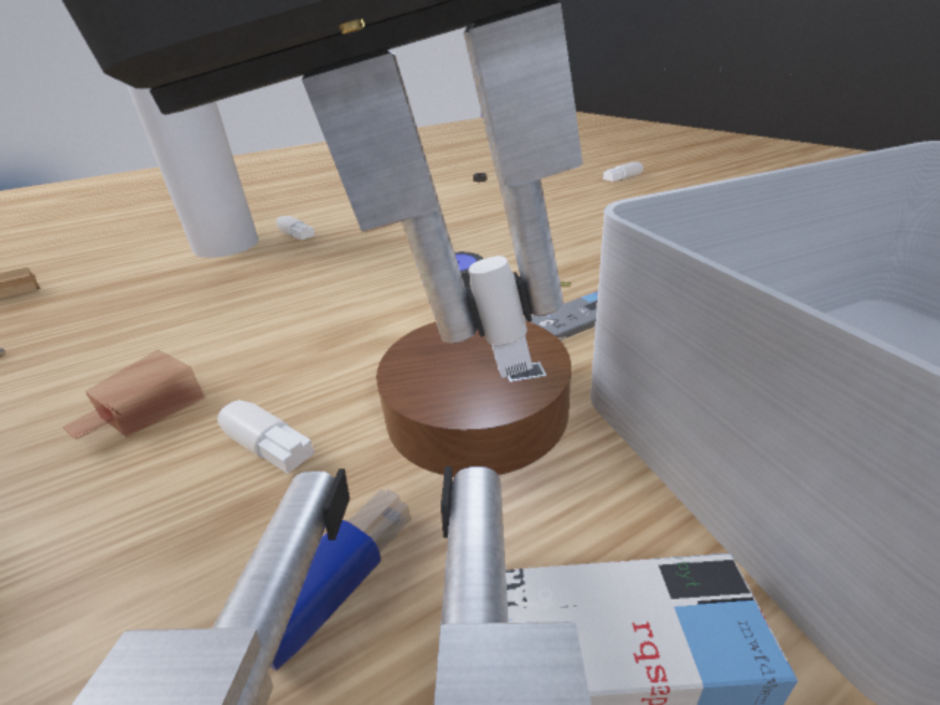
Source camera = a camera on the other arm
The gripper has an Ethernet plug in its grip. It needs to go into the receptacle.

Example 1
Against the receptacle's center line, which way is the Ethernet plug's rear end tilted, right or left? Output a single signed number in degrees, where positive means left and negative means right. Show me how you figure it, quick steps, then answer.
Leading end at (515, 368)
30 mm back along its center line: (496, 297)
If it were straight, that would be at (513, 295)
The difference has a component of 16.9 px left
At about 3.0 px/mm, that's 16.9 / 3.0 = 5.6 mm
Its rear end leans asin(5.6 / 30) = 11° that way, so its leading end points right
=> 11
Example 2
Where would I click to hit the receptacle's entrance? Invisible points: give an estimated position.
(525, 371)
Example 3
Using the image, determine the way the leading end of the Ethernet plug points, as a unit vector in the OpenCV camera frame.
[0.25, 0.83, 0.50]
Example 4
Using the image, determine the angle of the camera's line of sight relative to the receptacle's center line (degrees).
54
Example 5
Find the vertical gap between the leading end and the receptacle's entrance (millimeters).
1.3
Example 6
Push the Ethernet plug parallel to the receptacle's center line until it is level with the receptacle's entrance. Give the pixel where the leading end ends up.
(515, 371)
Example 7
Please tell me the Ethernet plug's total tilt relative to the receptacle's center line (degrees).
11
